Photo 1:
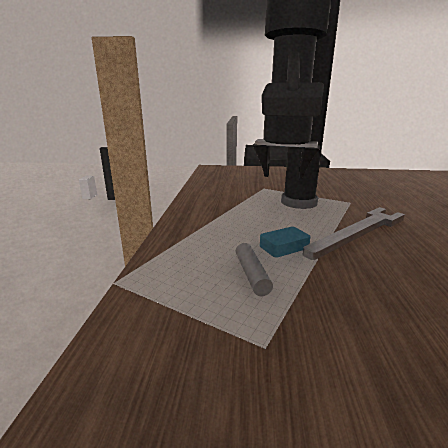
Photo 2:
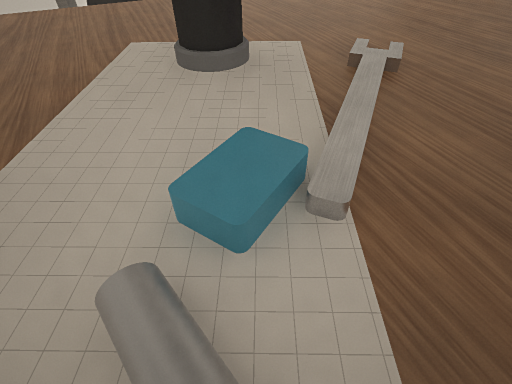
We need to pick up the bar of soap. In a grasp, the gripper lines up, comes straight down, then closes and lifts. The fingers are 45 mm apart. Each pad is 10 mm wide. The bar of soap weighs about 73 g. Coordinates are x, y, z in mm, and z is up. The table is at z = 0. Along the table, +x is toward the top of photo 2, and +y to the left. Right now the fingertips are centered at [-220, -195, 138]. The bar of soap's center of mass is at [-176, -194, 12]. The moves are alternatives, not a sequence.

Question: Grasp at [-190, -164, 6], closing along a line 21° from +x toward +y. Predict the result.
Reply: A finger hits the bar of soap on the way in.

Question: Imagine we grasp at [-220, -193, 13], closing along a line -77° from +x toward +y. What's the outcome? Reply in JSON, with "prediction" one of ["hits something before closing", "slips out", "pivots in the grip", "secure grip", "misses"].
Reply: {"prediction": "slips out"}

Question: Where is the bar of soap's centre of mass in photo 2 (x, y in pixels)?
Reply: [244, 181]

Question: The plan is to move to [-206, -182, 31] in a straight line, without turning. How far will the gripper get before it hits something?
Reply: All the way

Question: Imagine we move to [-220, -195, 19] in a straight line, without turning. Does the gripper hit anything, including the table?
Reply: No

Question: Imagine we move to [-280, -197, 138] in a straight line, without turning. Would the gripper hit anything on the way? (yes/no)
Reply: no
